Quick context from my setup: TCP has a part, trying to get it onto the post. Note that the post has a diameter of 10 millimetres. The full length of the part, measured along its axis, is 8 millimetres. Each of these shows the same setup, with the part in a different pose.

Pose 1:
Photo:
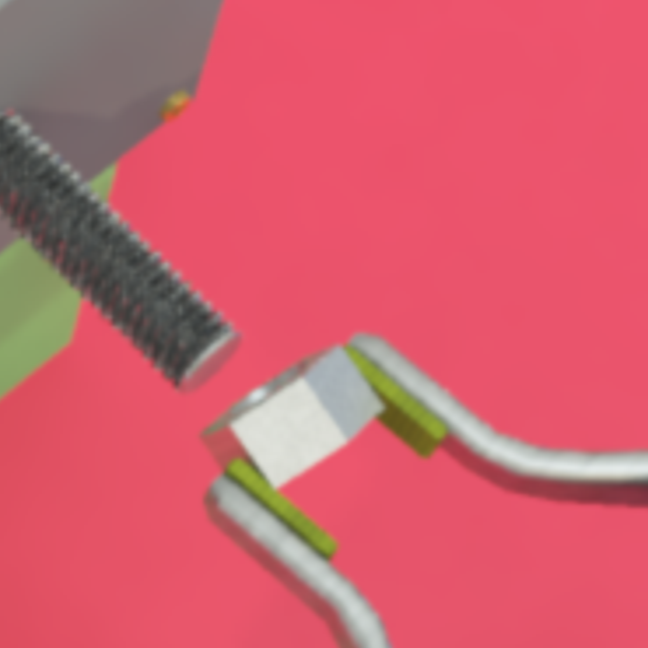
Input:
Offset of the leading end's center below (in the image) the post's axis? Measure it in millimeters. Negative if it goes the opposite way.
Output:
-2
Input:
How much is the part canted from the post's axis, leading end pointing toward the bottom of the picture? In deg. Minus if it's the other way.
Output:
-11
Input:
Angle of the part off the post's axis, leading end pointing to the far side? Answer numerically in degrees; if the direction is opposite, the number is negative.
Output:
-17
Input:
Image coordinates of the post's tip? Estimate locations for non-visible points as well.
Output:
(212, 365)
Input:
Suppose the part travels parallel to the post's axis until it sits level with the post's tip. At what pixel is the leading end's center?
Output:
(229, 351)

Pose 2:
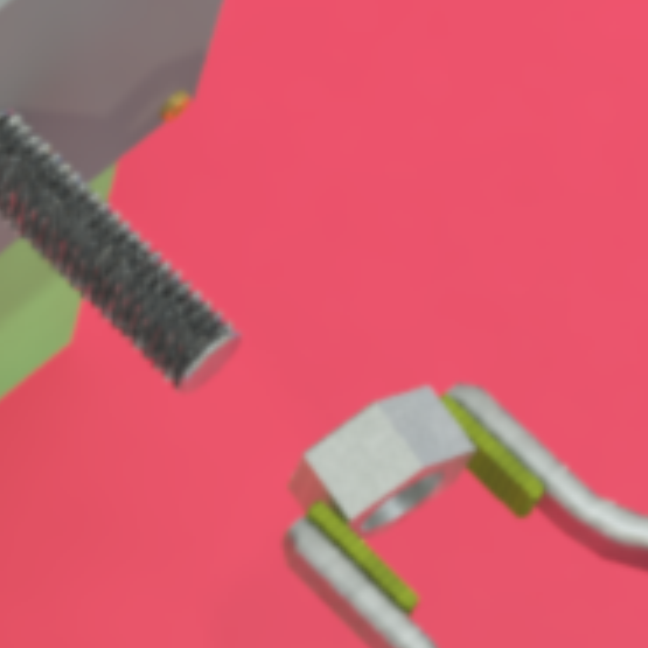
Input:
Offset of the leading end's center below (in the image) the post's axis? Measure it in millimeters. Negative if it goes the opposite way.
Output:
-5
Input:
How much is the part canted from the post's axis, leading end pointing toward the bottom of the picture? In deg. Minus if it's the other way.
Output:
-10
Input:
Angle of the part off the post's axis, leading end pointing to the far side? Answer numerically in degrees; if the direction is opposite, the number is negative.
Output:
3
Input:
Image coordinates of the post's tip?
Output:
(212, 365)
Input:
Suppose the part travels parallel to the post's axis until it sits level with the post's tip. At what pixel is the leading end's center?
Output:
(235, 317)

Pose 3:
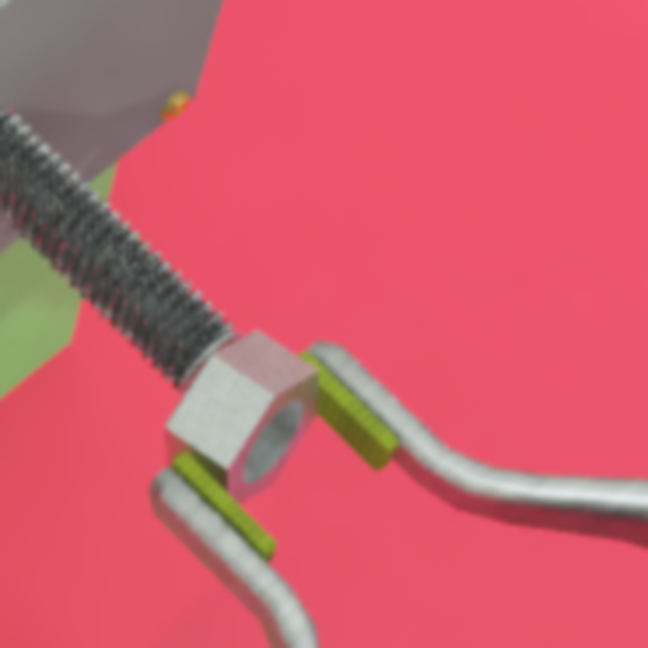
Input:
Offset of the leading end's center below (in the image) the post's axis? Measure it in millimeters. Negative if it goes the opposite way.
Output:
3
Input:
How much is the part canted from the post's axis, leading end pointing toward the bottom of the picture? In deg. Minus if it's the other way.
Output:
10
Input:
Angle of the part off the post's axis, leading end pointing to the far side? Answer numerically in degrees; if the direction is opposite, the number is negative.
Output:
7
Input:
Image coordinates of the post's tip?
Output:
(212, 365)
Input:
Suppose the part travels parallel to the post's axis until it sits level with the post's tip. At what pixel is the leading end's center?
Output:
(193, 383)
